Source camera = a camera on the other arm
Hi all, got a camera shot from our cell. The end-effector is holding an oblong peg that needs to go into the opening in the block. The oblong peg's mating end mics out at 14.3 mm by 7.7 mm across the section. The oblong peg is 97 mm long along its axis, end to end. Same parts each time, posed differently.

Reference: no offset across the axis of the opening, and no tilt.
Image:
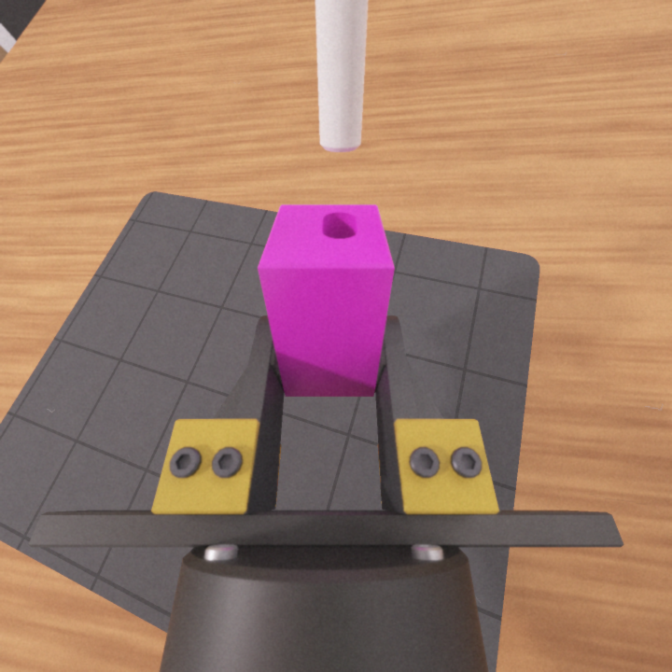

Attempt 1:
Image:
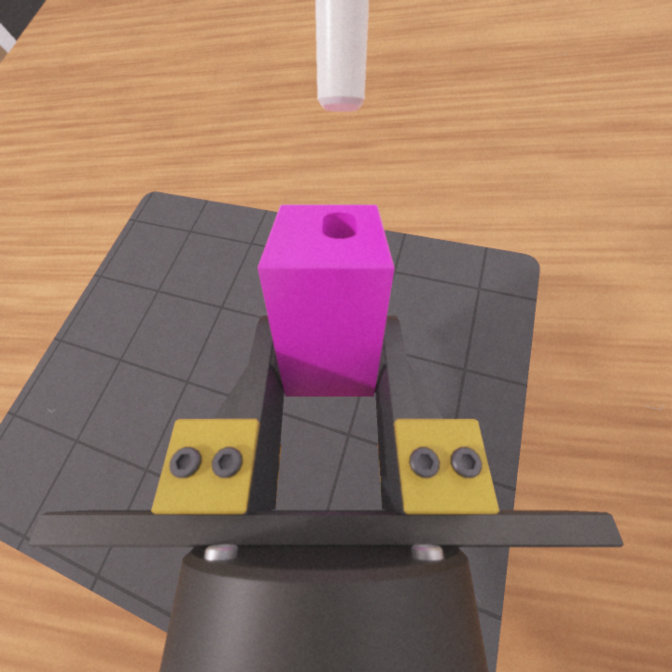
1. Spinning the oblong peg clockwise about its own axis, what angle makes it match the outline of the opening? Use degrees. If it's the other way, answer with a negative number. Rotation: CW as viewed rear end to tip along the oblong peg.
-2
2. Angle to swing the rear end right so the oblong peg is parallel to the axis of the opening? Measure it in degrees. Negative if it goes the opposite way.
0
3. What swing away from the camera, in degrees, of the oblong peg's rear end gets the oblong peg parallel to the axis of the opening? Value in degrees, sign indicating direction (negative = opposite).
-11
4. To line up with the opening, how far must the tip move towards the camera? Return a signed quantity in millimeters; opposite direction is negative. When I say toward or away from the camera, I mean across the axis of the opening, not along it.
-3.2
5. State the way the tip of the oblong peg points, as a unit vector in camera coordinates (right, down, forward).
[-0.01, 0.84, 0.55]

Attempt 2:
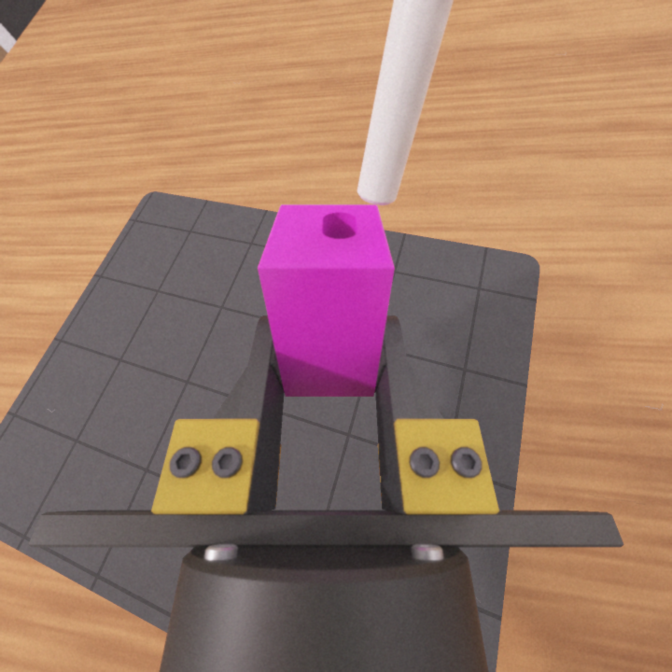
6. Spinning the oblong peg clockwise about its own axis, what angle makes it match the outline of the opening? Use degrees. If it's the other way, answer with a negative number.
-13
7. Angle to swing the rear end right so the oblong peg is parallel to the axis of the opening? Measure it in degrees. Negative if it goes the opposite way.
-9
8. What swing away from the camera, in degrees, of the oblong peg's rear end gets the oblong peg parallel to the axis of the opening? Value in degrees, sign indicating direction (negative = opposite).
1
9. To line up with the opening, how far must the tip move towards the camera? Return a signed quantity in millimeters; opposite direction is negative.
-4.7
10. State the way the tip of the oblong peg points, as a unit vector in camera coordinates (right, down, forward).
[-0.15, 0.69, 0.71]

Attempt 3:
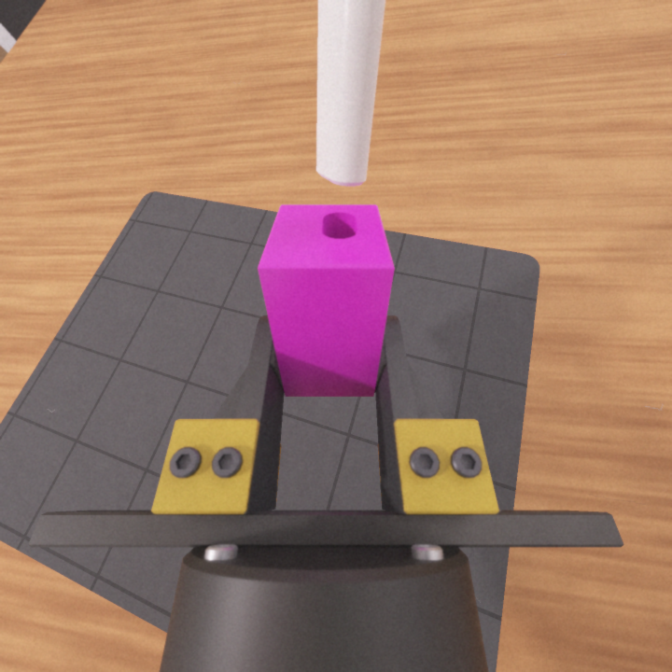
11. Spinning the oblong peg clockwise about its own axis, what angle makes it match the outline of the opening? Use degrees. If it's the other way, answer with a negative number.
24
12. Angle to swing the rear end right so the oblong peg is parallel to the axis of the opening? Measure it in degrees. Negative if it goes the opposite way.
-3
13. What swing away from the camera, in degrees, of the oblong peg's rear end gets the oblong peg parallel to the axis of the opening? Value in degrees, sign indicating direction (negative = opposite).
-5
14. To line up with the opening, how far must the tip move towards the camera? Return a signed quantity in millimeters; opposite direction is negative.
0.1
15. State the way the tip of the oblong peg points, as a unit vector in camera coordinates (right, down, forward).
[-0.05, 0.77, 0.64]

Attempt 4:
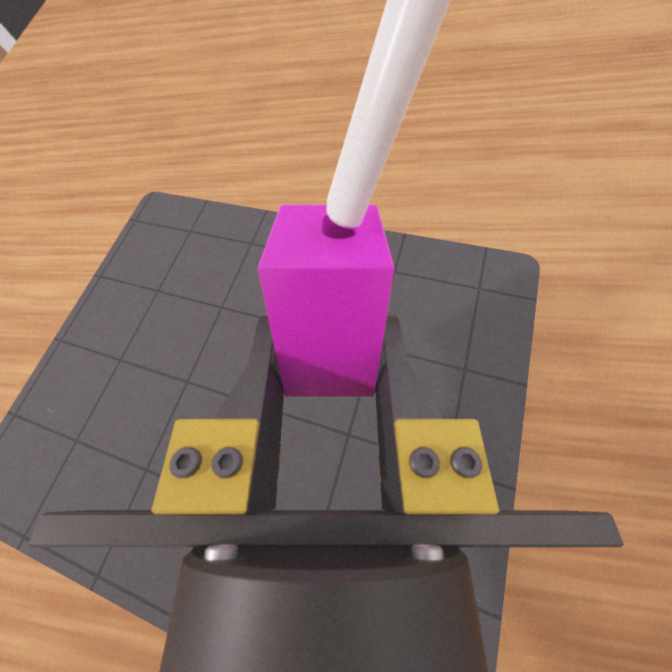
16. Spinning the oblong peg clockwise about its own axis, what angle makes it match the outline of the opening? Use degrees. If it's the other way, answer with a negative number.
1
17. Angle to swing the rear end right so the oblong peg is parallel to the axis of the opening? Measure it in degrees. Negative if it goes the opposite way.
-19
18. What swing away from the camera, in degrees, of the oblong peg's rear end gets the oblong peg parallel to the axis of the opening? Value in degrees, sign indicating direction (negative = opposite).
-1
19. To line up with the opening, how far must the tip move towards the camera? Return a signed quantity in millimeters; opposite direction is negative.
-2.8
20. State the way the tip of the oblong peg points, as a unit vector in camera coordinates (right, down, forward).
[-0.32, 0.68, 0.66]
